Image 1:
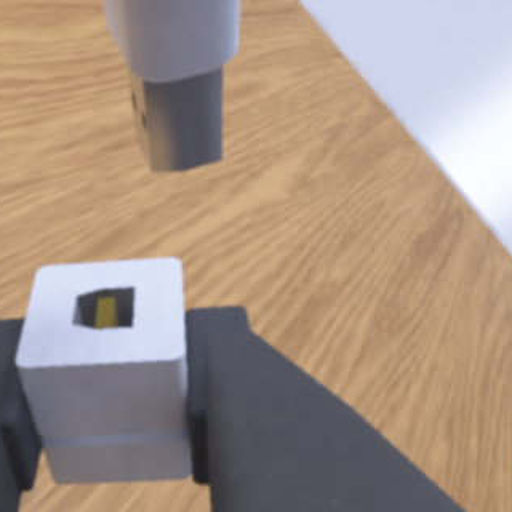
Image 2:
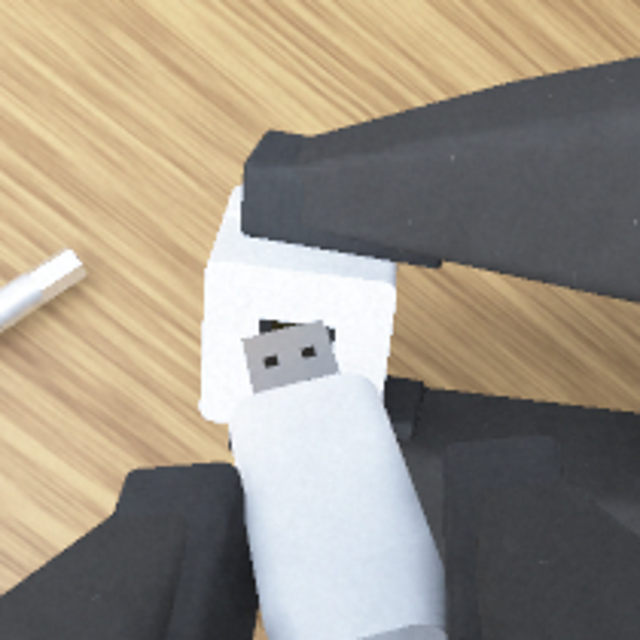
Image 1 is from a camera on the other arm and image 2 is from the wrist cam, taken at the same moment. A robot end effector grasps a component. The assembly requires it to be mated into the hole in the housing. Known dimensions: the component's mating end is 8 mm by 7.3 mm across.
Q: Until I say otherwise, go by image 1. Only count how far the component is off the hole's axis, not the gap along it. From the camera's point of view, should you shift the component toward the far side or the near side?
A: The far side

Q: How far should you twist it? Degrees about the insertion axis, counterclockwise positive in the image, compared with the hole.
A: -17

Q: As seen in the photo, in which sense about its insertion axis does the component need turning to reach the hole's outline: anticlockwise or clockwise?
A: clockwise

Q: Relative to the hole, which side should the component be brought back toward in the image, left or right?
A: Left

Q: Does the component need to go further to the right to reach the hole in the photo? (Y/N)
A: N

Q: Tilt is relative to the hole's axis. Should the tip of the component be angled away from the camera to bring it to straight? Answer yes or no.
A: no

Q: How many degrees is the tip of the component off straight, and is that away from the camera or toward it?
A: 13°, away from the camera

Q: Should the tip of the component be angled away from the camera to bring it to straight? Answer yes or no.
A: no
